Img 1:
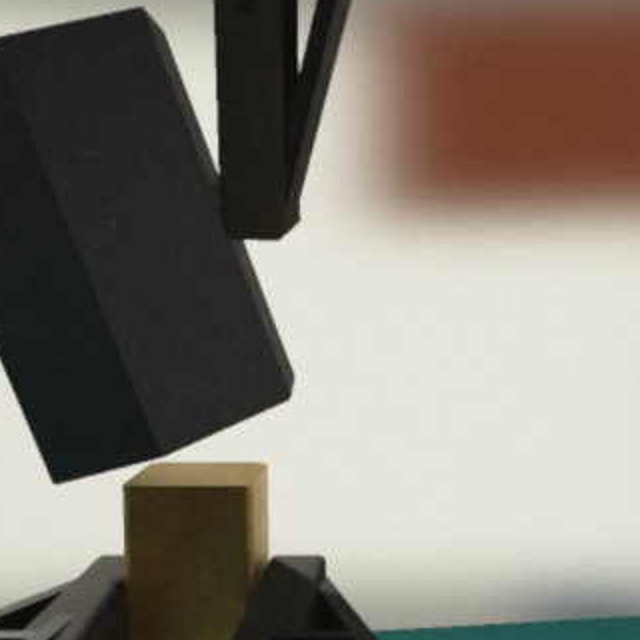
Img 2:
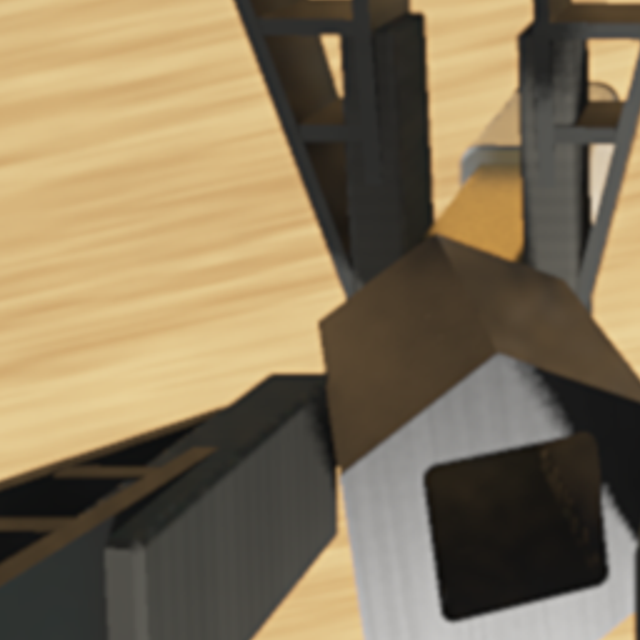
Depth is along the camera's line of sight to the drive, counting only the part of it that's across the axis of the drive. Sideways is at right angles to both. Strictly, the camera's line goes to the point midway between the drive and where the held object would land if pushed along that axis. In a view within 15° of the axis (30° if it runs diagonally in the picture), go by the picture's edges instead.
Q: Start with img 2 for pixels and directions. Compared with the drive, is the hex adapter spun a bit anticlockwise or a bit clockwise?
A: anticlockwise
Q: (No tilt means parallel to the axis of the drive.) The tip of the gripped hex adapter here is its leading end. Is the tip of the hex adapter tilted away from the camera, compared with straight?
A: Yes
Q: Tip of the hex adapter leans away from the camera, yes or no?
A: Yes
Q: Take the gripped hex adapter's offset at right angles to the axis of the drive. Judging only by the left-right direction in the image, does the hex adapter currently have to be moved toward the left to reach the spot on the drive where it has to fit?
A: Yes
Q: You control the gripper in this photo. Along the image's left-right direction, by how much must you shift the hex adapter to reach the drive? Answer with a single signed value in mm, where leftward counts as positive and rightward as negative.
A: +1.6 mm
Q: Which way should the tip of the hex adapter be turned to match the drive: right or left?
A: Right
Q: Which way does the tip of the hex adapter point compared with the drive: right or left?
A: Left
